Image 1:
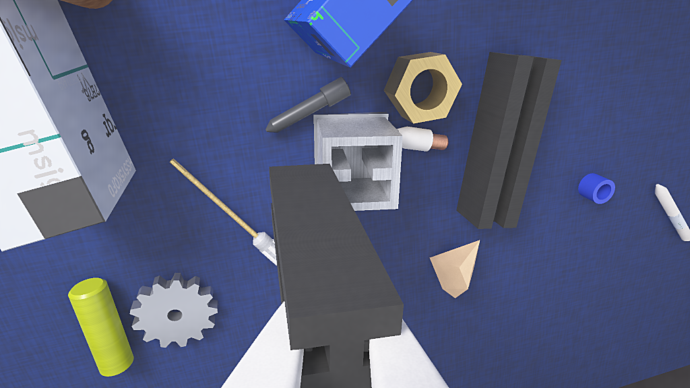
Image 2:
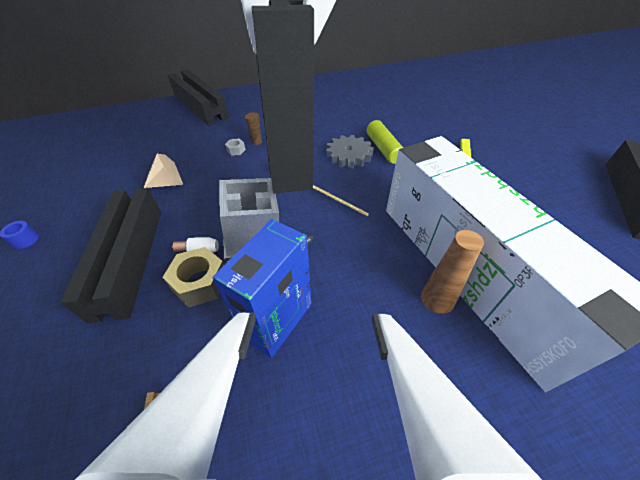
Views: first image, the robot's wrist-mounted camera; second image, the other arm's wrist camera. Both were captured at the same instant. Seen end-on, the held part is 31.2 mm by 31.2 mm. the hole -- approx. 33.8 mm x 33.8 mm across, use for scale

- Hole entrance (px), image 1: (361, 174)
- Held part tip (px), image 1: (300, 192)
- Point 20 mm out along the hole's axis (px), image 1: (368, 188)
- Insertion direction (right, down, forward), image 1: [-0.12, -0.38, 0.92]
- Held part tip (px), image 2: (290, 179)
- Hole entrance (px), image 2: (248, 195)
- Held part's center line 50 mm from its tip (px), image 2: (287, 120)
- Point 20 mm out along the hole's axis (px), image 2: (246, 175)
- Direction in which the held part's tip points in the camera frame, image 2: [-0.02, 0.67, 0.74]
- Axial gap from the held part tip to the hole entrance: 10.8 mm
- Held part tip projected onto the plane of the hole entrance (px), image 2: (289, 189)
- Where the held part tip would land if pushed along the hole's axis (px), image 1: (300, 185)

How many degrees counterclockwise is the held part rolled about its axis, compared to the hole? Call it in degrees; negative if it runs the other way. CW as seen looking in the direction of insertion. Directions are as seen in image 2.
0

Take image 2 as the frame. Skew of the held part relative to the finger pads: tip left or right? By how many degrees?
Right, 12°

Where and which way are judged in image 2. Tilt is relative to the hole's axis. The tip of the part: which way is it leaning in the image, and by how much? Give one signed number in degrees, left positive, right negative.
-5°

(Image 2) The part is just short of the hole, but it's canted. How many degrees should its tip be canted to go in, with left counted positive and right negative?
+5°

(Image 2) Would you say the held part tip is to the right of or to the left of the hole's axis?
Right

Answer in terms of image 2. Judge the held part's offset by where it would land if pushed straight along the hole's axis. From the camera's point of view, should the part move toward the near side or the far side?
Toward the near side.

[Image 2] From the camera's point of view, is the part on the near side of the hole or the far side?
The far side.

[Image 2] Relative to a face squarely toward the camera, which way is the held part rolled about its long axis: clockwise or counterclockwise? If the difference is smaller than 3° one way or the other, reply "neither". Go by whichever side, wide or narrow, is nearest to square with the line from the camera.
Counterclockwise

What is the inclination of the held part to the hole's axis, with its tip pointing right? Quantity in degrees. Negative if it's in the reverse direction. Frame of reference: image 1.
-5
